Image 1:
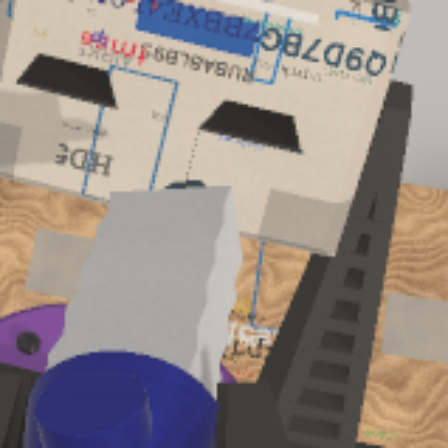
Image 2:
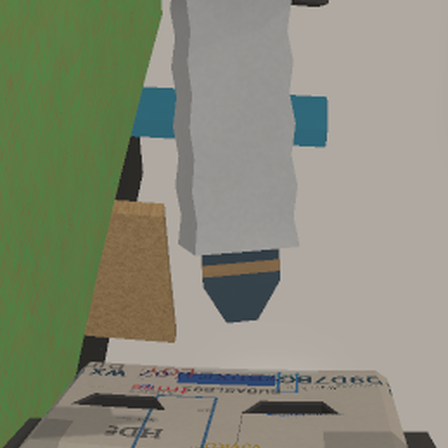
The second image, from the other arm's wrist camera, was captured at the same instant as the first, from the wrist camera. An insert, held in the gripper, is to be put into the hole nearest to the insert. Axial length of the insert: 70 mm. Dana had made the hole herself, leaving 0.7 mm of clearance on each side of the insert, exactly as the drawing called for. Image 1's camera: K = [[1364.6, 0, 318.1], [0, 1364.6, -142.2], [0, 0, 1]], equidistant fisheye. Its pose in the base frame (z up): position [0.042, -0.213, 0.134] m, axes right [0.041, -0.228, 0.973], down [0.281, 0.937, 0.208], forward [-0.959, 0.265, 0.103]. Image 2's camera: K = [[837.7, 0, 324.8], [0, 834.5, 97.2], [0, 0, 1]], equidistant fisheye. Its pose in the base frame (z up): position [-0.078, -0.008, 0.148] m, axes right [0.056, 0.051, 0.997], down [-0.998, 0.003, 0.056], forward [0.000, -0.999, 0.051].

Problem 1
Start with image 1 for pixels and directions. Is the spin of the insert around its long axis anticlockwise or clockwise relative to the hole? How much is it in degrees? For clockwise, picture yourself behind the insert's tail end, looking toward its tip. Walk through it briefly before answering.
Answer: Across its tip, its midline runs from [171, 186] to [205, 184]
Matched to the hole, that would run from [171, 181] to [205, 190]
So it's rolled about 21° anticlockwise
So: anticlockwise, 21°

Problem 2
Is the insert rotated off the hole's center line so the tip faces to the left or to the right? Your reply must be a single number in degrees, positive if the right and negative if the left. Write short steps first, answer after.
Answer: Tip at [188, 185]
50 mm back along its center line: [123, 425]
If it were straight, that would be at [146, 436]
The difference has a component of 24.5 px to the left
At about 10.43 px/mm, that's 24.5 / 10.43 = 2.3 mm
Its tail end leans asin(2.3 / 50) = 3° that way, so its tip points to the right
So: 3

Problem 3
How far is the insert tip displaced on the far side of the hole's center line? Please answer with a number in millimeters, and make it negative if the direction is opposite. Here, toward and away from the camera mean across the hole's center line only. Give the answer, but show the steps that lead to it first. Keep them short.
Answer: Image 1: tip at [188, 185], hole at [254, 124]
Image 2: tip at [241, 320], hole at [291, 407]
Let g be the gap along the axis, d the offset away from image 1's camera, and s the offset to the right in image 1
s ≈ -7.6 mm
In image 1 it looks 8.6 mm out along the axis: 0.46 g + 0.89 d + 0.04 s = 8.6
In image 2 it looks 12.5 mm out along the axis: 0.93 g - 0.36 d + 0.04 s = 12.5
Solving: g = 14.7 mm, d = 2.4 mm
So: 2.4

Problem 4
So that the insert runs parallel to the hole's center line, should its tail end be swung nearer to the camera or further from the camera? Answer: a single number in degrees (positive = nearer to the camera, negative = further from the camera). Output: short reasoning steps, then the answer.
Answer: If it were straight, the insert would be seen about 30° from end-on
It's seen about 29° from end-on
Its tail end leans 30 - 29 = 1° nearer to the camera, so its tip points further from the camera
So: -1
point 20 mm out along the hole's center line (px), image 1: [248, 197]
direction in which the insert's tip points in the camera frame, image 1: [0.04, -0.25, 0.97]
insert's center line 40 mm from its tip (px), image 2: [230, 41]
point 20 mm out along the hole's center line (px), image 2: [292, 281]
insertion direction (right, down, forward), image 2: [-0.02, 1.00, 0.00]
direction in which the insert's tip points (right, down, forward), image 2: [0.03, 1.00, -0.01]
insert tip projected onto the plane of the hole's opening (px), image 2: [241, 414]
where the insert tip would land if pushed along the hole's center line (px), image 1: [197, 133]
